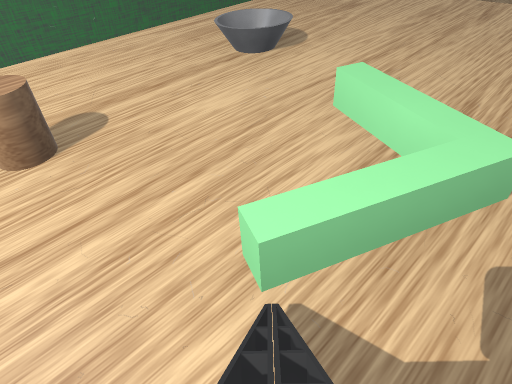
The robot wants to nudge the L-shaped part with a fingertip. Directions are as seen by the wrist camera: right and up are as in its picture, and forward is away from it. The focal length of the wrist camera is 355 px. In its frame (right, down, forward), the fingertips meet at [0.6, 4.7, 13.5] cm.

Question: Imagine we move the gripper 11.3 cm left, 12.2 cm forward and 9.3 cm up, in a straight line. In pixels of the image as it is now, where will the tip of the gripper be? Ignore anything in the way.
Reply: [107, 127]

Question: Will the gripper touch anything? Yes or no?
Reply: No

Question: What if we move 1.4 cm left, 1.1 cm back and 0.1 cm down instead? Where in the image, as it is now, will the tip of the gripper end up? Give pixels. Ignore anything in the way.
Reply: [234, 328]

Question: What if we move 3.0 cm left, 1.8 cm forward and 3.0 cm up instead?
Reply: [200, 230]
